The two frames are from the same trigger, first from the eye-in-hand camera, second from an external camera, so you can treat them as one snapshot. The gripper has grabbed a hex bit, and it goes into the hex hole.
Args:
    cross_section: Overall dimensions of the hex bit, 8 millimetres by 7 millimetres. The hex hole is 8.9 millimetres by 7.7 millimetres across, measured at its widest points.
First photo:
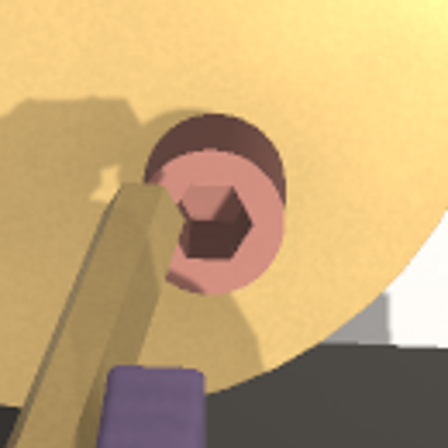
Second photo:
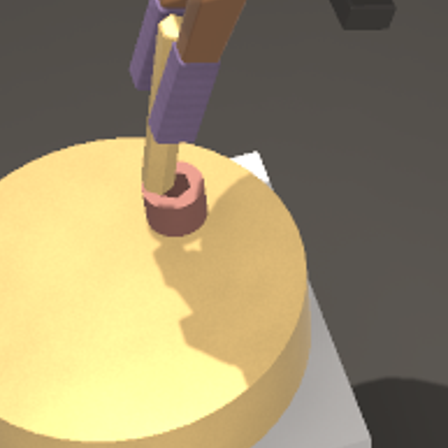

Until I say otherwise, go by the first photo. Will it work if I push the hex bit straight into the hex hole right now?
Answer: No. Swing the hex bit's tail end 6 degrees right and 9 degrees toward the camera, pivoting on its tip. Shift the hex bit 0.0065 m right and 0.0038 m away from the camera. Then push it straight in.
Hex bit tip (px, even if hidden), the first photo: (144, 213)
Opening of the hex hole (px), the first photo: (210, 222)
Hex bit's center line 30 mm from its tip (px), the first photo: (70, 412)
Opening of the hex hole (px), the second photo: (172, 184)
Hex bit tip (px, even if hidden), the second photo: (157, 182)
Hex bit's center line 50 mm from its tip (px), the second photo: (174, 46)
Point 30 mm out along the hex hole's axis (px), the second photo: (160, 100)
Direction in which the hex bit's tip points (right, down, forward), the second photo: [-0.11, 0.67, 0.74]
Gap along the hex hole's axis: 0.0092 m
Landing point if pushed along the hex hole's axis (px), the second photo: (161, 207)
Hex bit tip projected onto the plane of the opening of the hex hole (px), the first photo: (152, 177)

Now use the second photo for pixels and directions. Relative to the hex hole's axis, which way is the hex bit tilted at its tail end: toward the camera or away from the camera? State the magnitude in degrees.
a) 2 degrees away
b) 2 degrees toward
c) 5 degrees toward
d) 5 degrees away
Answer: c

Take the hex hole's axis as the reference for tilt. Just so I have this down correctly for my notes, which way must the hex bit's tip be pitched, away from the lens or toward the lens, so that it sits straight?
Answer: Toward
